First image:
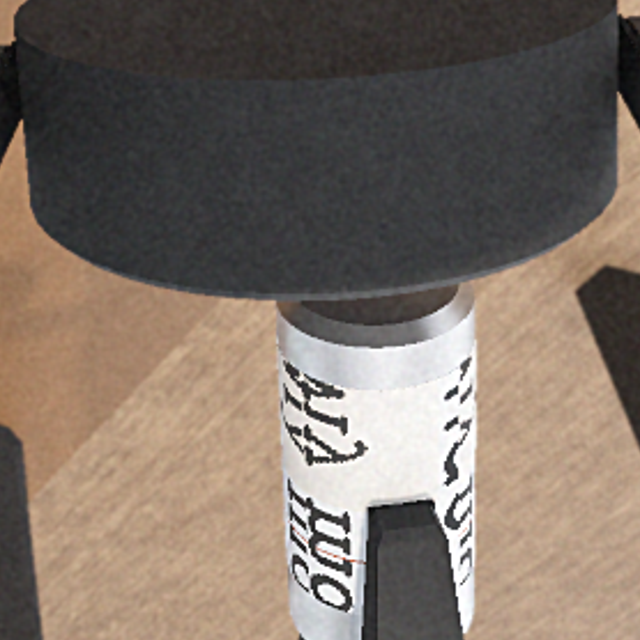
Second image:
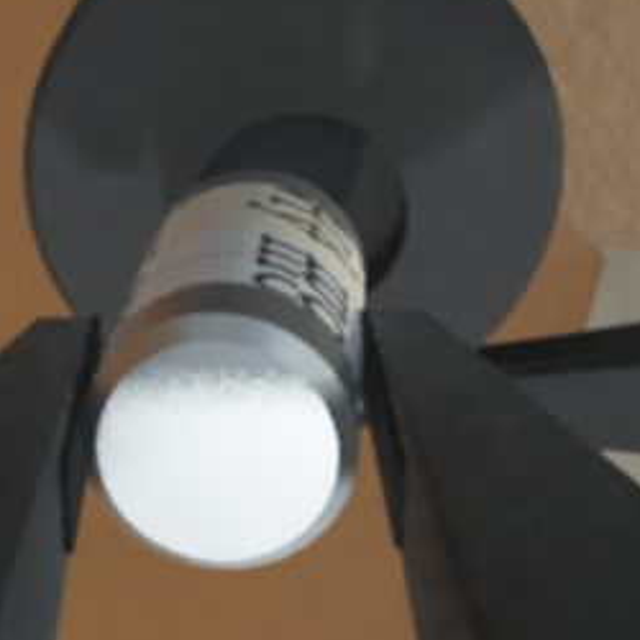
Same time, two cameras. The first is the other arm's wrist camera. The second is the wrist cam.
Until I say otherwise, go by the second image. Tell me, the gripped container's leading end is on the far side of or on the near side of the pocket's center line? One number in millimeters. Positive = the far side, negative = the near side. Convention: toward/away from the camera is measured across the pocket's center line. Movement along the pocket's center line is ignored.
1
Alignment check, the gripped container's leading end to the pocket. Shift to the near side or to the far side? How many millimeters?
1 mm to the near side
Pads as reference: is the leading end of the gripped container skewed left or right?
right
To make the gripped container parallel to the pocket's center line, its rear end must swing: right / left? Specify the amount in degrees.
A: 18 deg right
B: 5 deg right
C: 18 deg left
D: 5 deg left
B
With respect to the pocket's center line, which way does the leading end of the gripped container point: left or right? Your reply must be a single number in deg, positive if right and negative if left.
5
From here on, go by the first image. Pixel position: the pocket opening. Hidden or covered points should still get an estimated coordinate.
(369, 178)
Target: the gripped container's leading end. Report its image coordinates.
(374, 280)
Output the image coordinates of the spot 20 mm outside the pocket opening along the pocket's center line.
(374, 325)
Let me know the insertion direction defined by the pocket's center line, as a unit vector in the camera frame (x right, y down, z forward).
[-0.05, -0.97, -0.22]
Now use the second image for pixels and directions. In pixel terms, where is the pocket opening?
(300, 217)
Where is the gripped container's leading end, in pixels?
(257, 267)
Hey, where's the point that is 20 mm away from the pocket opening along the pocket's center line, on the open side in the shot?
(307, 265)
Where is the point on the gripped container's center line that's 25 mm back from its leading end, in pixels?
(241, 340)
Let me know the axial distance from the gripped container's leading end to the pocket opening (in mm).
17
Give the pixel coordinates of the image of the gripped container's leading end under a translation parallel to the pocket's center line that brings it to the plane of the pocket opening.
(255, 228)
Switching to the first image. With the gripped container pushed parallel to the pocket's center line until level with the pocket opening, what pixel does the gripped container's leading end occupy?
(369, 161)
